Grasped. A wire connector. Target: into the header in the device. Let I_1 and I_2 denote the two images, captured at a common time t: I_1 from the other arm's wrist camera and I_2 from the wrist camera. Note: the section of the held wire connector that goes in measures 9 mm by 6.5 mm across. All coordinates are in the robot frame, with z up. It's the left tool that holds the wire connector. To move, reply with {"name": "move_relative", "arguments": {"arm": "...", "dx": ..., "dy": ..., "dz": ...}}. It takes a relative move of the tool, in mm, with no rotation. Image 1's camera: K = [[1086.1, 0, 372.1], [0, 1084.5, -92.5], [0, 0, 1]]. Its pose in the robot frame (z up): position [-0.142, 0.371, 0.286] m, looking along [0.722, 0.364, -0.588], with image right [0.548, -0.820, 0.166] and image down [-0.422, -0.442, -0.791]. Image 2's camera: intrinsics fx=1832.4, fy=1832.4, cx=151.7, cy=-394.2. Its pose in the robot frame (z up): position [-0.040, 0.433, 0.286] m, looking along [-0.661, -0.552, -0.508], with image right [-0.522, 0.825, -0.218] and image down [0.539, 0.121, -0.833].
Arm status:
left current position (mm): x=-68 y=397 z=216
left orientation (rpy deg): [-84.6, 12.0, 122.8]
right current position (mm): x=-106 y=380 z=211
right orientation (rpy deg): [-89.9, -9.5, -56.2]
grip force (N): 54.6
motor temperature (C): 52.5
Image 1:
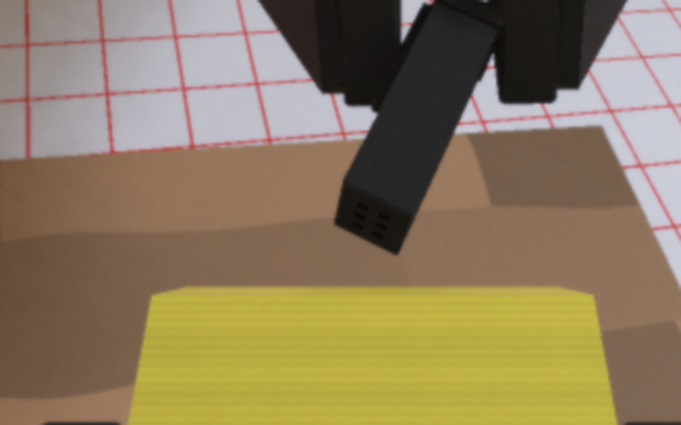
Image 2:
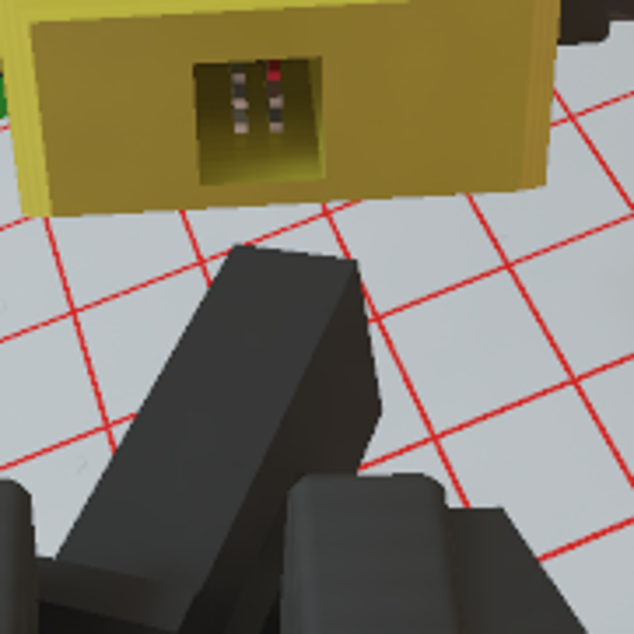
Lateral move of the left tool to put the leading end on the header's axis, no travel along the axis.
{"name": "move_relative", "arguments": {"arm": "left", "dx": 1, "dy": -1, "dz": 1}}
